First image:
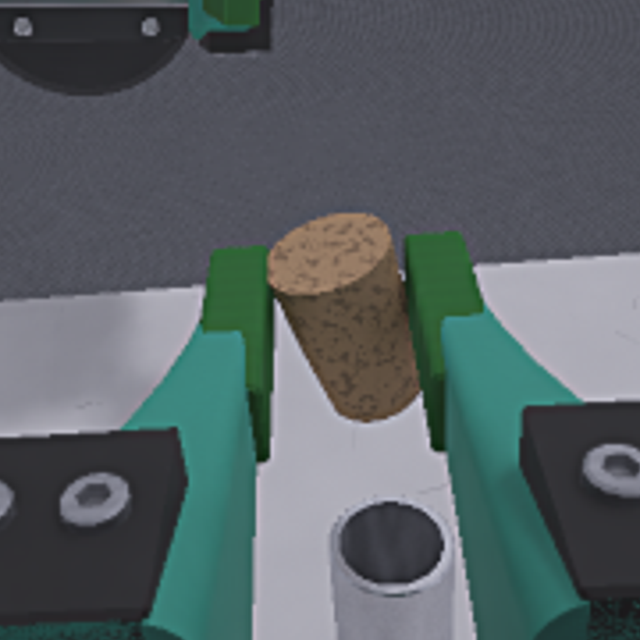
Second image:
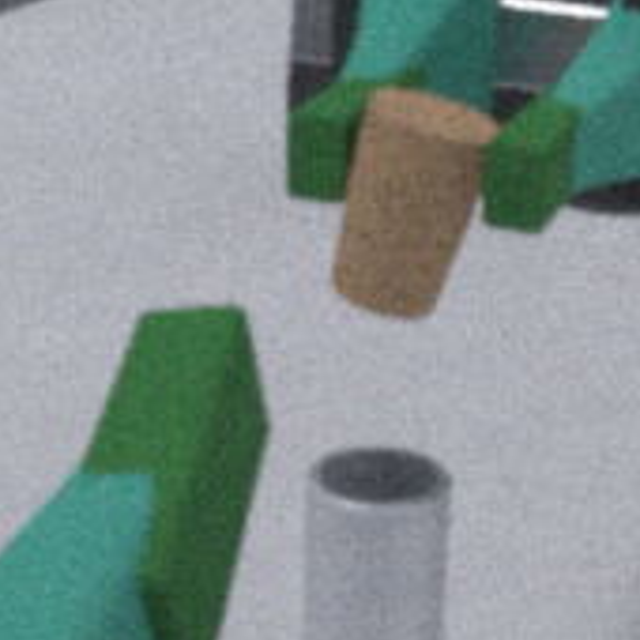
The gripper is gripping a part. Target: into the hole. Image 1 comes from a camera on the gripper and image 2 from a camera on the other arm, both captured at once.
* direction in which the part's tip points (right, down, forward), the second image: [-0.30, 0.87, 0.40]
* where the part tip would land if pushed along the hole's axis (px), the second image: (374, 491)
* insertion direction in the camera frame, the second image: [-0.07, 0.92, 0.38]
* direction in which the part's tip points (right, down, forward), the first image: [0.32, 0.76, 0.56]
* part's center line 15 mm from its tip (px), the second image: (416, 181)
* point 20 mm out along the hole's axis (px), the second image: (385, 330)
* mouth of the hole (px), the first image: (391, 541)
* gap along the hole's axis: 26.5 mm
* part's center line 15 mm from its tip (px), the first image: (345, 303)
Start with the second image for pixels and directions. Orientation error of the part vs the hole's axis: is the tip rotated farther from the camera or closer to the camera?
farther
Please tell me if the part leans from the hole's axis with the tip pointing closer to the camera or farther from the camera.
farther
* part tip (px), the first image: (376, 386)
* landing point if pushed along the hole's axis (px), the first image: (381, 517)
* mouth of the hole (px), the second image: (379, 475)
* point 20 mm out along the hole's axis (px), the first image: (388, 445)
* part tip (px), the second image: (381, 294)
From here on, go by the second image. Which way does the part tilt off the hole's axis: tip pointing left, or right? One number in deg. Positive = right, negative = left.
-13.2
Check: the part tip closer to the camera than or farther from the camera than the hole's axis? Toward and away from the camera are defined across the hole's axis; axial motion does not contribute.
closer
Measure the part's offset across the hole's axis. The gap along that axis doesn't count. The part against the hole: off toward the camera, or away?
toward the camera
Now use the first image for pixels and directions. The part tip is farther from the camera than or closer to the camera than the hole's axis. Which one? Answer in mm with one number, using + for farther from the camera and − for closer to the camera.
4.6
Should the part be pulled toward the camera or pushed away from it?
pulled
